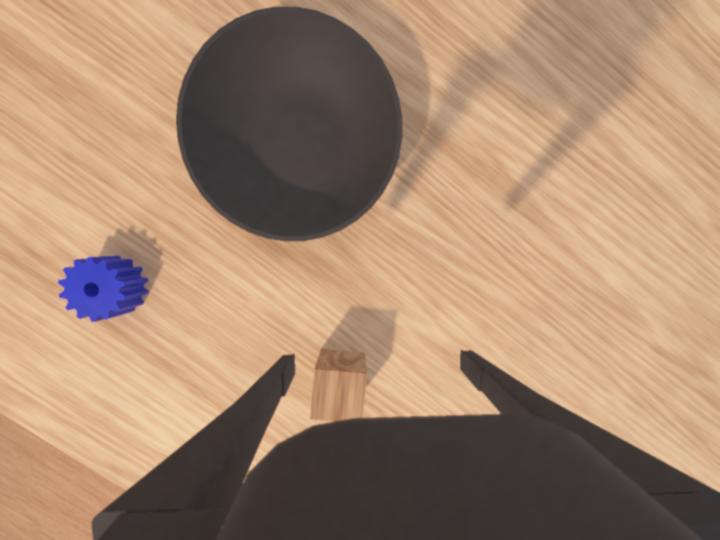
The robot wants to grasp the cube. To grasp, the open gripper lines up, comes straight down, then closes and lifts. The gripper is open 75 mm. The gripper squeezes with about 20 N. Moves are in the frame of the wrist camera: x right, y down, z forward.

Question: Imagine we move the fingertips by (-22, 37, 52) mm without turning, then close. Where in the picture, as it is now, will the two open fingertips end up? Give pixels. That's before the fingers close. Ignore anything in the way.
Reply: (280, 392) and (396, 389)

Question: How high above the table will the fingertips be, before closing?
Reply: 30 mm

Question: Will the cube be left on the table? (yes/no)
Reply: no

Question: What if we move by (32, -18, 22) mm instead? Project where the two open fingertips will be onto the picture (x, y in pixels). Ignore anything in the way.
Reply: (364, 315) and (503, 312)

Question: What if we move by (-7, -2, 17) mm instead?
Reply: (289, 348) and (434, 345)

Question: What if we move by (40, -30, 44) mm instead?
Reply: (376, 289) and (497, 287)

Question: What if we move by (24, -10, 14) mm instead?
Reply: (349, 334) and (496, 331)

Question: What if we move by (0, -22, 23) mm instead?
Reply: (305, 307) and (443, 304)

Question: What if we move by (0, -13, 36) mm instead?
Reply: (310, 319) and (437, 317)

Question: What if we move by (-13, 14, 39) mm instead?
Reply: (289, 363) and (413, 360)
